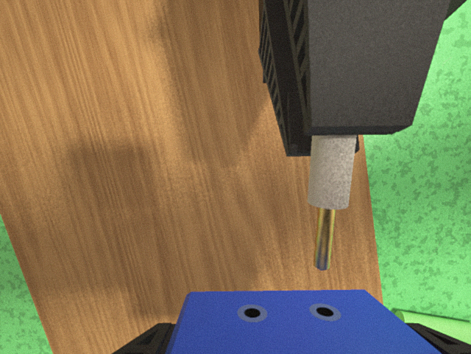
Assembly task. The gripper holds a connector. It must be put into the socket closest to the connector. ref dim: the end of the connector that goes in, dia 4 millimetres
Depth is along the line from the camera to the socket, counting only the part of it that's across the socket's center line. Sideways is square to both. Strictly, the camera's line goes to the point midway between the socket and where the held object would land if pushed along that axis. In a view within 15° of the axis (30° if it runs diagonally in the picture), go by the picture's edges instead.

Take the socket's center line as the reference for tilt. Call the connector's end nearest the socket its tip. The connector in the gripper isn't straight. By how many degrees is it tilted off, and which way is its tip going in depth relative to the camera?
11.3°, tip away from the camera
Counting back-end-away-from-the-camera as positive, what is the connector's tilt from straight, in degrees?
-11.3 degrees
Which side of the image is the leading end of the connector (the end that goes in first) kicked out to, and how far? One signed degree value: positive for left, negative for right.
4.6°
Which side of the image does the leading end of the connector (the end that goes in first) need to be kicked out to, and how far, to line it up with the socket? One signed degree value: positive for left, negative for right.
-4.6°
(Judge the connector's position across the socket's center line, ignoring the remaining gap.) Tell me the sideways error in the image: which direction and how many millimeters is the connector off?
Left, 1.0 mm
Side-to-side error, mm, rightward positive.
-1.0 mm
